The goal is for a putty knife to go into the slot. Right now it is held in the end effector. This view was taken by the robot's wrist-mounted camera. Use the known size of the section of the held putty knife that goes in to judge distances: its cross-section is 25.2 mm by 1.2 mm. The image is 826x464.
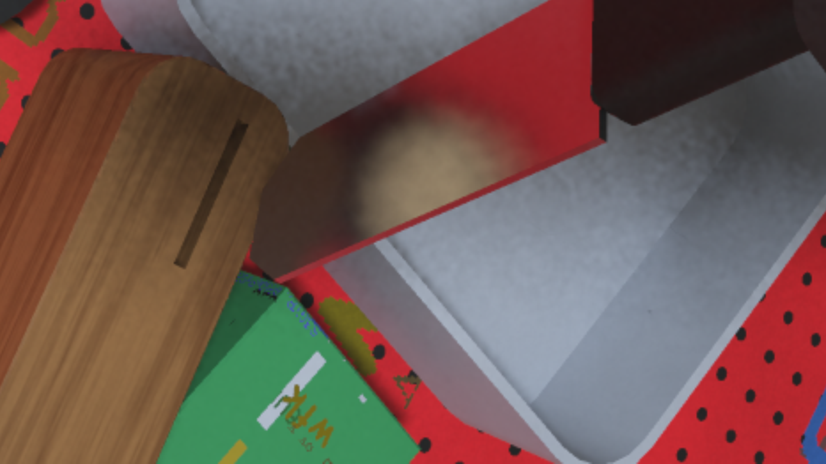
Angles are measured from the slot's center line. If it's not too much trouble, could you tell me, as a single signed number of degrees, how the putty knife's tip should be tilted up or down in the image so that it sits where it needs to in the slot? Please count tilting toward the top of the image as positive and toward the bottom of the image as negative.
+28°
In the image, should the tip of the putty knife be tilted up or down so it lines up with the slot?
up
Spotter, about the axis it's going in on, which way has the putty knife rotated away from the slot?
Clockwise
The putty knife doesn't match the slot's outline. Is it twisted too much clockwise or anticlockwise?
clockwise
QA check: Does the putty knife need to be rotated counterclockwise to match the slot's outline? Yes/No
Yes
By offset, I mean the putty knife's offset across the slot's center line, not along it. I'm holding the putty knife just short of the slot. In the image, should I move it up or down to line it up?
up
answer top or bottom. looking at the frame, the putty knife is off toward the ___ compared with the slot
bottom
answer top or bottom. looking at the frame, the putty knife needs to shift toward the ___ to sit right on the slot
top
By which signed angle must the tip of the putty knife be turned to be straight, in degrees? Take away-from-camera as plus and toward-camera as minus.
+3°
